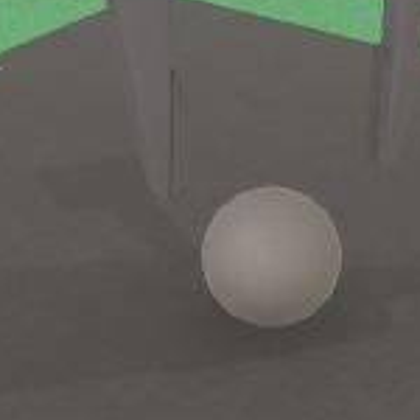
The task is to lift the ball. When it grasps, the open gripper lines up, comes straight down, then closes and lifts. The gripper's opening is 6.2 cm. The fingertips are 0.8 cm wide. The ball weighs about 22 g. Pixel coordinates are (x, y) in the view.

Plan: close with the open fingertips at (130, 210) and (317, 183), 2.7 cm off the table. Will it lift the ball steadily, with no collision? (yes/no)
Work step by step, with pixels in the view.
Way in: clear.
Between the pads: nothing. They close 0.6 cm to the side of it.
Answer: no
